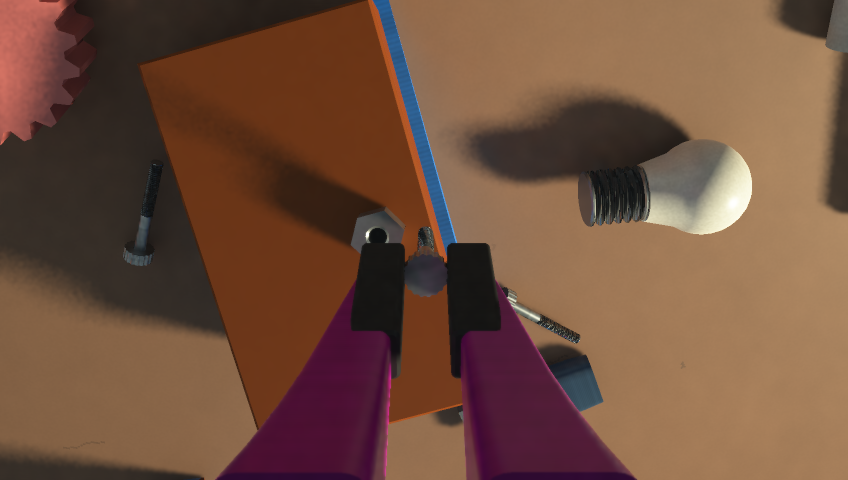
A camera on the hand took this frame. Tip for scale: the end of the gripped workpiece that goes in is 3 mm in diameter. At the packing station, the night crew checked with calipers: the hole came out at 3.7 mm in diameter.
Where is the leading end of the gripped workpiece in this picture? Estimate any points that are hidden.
(425, 233)

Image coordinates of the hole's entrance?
(377, 237)

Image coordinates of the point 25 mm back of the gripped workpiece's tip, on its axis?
(425, 271)

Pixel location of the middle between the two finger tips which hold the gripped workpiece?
(425, 263)

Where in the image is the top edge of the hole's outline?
(377, 228)

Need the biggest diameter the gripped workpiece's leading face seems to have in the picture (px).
16 px

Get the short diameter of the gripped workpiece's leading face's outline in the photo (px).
15 px

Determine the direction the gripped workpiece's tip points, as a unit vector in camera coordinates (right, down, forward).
[0.00, -0.25, 0.97]

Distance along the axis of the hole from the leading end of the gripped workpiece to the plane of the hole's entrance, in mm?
Can't tell exactly when looking along the axis: probably 0 to 14 mm. A look from the side would settle it.

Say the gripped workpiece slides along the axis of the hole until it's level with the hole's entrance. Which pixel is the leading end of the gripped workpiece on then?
(425, 232)

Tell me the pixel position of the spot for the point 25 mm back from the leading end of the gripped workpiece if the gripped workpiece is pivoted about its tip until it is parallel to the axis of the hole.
(424, 258)

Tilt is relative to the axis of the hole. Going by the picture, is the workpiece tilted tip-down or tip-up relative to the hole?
tip-up

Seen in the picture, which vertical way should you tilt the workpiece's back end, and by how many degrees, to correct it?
Up, 5°

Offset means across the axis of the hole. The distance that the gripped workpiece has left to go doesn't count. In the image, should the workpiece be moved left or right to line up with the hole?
Left
